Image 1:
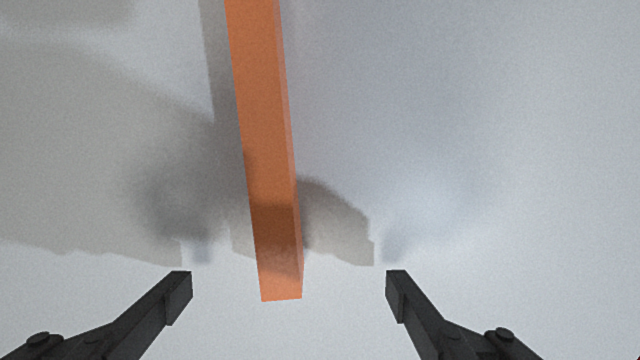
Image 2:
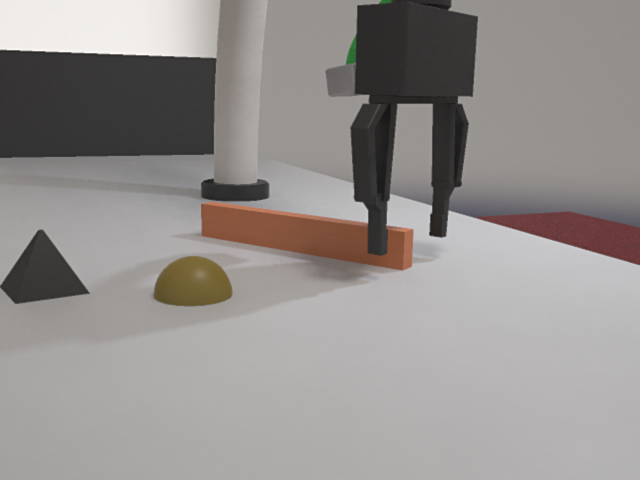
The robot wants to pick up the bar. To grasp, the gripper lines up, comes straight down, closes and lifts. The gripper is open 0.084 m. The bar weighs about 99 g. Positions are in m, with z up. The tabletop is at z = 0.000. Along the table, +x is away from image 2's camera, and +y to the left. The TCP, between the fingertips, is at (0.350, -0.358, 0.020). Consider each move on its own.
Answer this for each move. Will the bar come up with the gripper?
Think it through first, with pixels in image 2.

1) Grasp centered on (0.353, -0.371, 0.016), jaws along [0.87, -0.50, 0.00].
Open fingertips: (404, 258) and (443, 239)
Their height above the table: 0.016 m
Way in: clear.
Between the pads: nothing. They close 0.003 m to the side of it.
Answer: No.

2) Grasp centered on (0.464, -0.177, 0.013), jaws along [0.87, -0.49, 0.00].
Open fingertips: (178, 229) and (233, 216)
Their height above the table: 0.013 m
Way in: clear.
The fingers overlap it by 0.019 m from their tips.
Width at the pads: 0.015 m
Once gripped, the pads press on it head-on.
Weight: about 99 g
Center of mass: (298, 232), 0.106 m horizontally from the middle of where it's gripped
The pads can hold that.
Answer: Yes.

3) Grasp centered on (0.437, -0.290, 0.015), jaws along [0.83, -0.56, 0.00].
Open fingertips: (298, 234) and (349, 221)
Their height above the table: 0.015 m
Way in: a finger hits the bar at (304, 217).
Answer: No.

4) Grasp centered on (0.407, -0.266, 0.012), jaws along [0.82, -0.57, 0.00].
Open fingertips: (268, 244) and (325, 230)
Their height above the table: 0.012 m
Way in: clear.
The fingers overlap it by 0.019 m from their tips.
Width at the pads: 0.015 m
Once gripped, the pads press on it head-on.
Weight: about 99 g
Center of mass: (298, 232), 0.001 m horizontally from the middle of where it's gripped
The pads can hold that.
Answer: Yes.

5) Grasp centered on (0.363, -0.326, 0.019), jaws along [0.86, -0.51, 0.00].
Open fingertips: (345, 250) and (390, 233)
Their height above the table: 0.019 m
Way in: clear.
The fingers overlap it by 0.013 m from their tips.
Width at the pads: 0.016 m
Once gripped, the pads press on it head-on.
Weight: about 99 g
Center of mass: (298, 232), 0.074 m horizontally from the middle of where it's gripped
The pads can hold that.
Answer: Yes.
